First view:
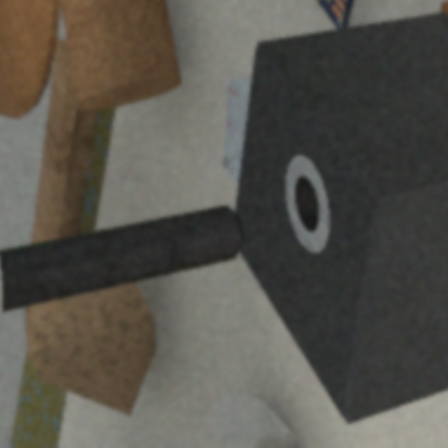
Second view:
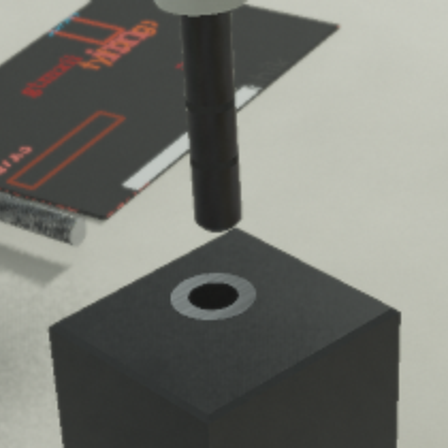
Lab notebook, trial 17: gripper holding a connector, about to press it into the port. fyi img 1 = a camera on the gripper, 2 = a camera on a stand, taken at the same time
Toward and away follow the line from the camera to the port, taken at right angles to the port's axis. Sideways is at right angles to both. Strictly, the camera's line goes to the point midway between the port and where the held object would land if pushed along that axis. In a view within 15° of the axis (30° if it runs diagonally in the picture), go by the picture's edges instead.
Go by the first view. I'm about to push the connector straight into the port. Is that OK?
No. Swing the connector's back end 3° away from the camera, pivoting on its tip. Move the connector 0.11 cm up in the image and 0.07 cm away from the camera. Then guide it straight in.
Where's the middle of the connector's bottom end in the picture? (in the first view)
(235, 230)
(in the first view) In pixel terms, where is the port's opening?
(307, 203)
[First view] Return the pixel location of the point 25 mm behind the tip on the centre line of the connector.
(32, 274)
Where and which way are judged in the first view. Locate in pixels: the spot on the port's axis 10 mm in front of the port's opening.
(234, 220)
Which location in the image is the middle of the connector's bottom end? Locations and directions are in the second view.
(218, 224)
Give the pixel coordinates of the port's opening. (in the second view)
(213, 296)
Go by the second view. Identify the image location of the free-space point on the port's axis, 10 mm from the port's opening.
(209, 230)
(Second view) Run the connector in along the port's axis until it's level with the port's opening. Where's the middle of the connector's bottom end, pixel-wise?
(222, 293)
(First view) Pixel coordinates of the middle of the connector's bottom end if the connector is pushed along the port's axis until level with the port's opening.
(311, 212)
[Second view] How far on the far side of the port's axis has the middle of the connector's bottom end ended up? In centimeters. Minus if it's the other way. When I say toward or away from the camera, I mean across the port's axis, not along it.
+0.05
